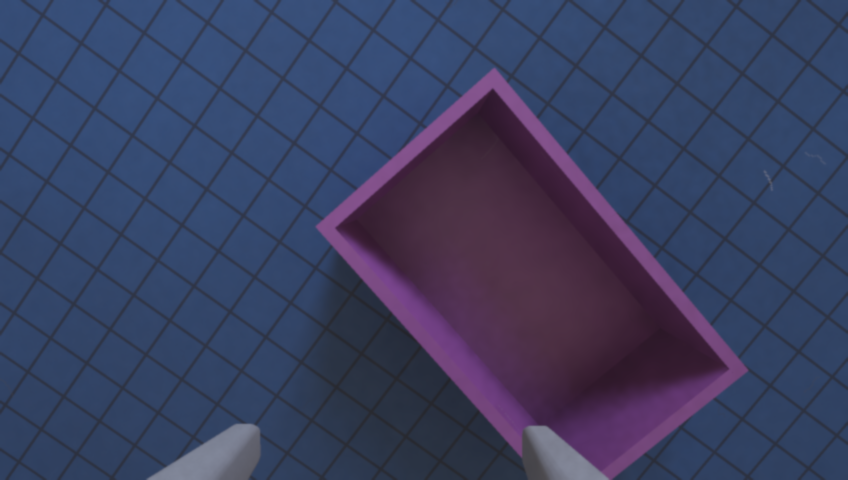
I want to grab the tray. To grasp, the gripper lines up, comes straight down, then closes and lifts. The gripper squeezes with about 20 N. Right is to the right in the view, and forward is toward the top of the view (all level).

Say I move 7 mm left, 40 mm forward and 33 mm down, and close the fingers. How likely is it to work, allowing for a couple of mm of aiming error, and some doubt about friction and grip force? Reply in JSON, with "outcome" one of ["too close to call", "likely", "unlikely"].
{"outcome": "likely"}

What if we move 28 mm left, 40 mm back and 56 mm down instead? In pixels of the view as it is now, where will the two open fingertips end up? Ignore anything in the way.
(240, 469) and (420, 471)
